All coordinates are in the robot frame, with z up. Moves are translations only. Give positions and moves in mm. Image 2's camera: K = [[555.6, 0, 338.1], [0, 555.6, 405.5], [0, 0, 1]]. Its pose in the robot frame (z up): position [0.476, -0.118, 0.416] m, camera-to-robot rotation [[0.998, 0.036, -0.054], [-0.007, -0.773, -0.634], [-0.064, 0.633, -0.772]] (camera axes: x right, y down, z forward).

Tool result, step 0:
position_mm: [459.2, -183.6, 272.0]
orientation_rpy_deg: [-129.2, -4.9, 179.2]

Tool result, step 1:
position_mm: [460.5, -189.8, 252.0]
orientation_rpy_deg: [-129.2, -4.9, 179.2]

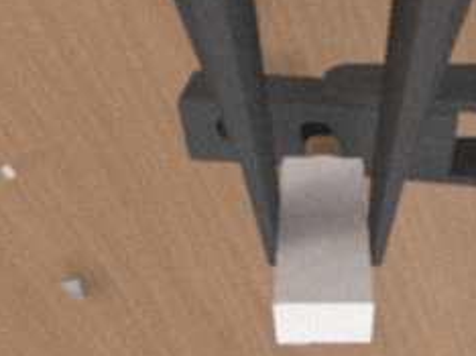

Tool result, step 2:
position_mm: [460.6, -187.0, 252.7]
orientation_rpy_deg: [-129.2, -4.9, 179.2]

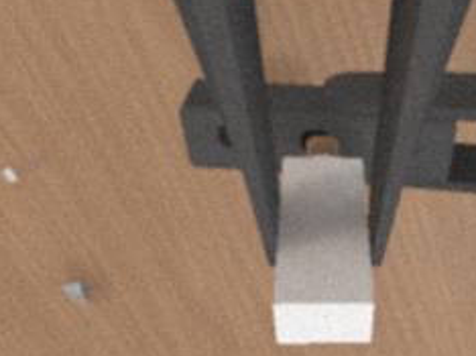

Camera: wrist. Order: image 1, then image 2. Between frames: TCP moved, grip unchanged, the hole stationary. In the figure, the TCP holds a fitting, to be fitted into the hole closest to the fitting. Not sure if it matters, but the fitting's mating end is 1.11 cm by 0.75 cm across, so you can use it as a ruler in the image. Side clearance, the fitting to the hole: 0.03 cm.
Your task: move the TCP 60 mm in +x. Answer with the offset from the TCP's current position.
[60.0, 0.0, 0.0]
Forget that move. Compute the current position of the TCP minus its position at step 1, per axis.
[0.1, 2.8, 0.7]
